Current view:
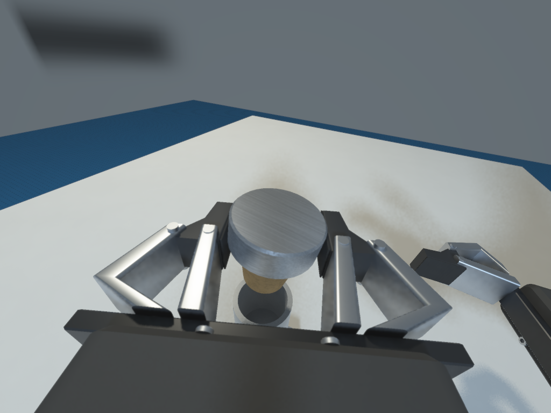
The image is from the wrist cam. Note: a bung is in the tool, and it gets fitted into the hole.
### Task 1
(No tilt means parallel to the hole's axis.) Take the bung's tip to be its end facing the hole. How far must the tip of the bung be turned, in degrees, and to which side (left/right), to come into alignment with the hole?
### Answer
7.1 degrees, right
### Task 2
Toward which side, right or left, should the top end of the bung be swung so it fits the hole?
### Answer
left
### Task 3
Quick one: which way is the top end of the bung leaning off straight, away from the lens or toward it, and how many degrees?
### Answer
Toward the lens, 2.1°
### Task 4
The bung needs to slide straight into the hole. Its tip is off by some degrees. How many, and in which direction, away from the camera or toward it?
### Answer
2.1 degrees, away from the camera.
